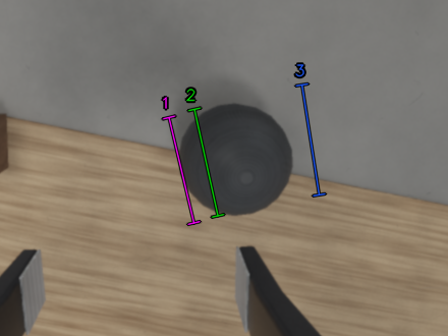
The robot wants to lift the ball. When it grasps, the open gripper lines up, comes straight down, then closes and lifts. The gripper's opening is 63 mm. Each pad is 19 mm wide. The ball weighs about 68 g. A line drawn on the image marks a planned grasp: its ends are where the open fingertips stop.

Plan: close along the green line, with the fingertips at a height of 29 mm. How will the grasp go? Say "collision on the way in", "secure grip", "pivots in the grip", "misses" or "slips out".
secure grip
